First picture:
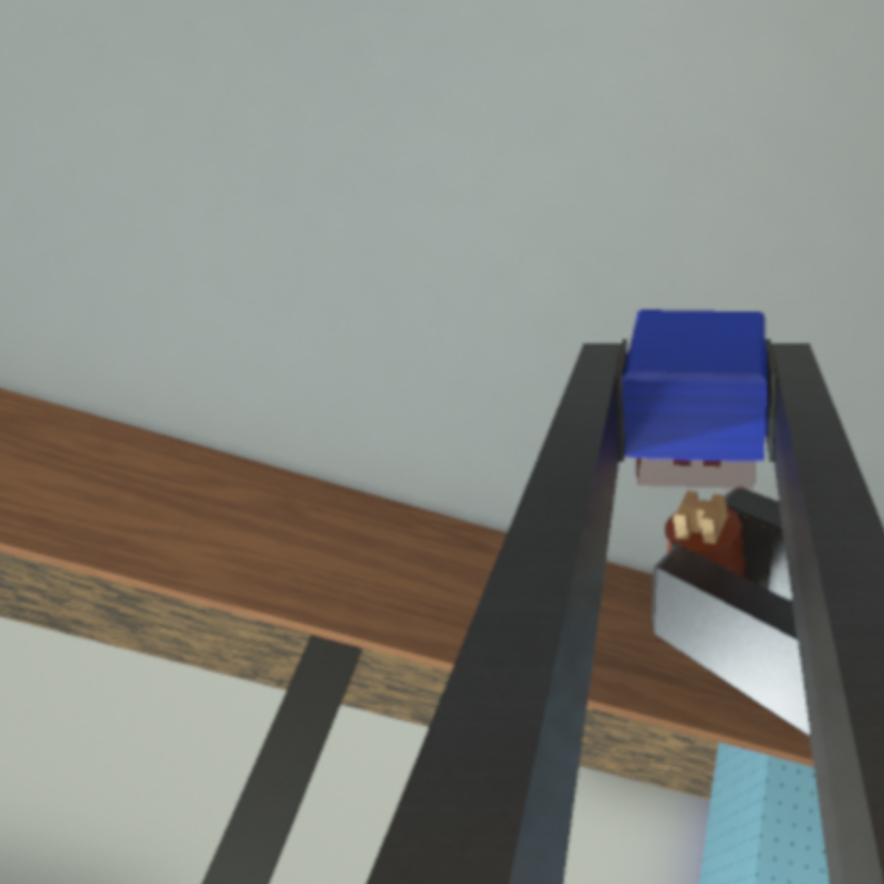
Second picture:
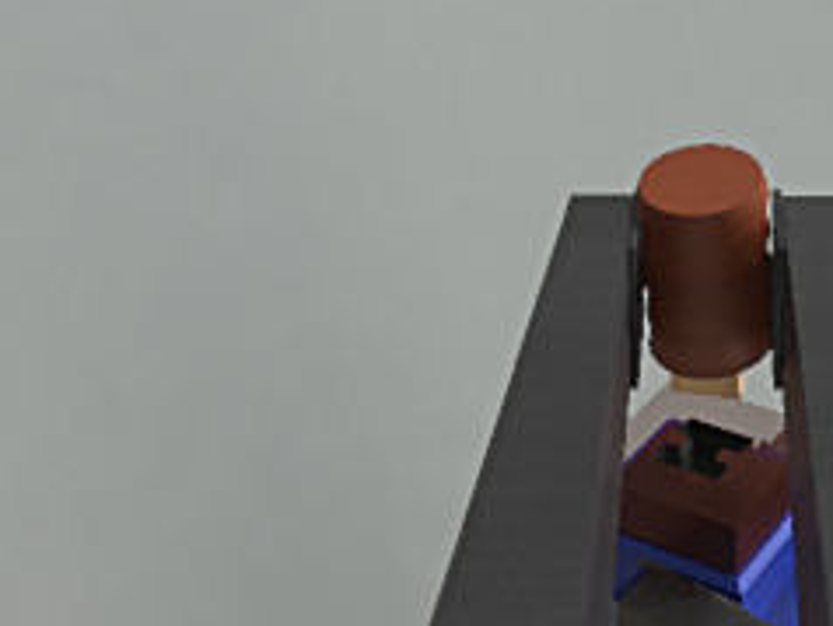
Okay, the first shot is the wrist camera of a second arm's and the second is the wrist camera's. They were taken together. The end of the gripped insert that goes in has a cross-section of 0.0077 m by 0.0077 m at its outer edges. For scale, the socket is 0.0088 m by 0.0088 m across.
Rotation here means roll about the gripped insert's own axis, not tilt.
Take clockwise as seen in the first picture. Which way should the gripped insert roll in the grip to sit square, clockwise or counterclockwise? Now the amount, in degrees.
clockwise, 14.5°
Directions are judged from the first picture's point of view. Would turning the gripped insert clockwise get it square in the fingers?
yes
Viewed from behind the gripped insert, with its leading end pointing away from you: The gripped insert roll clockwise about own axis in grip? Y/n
yes
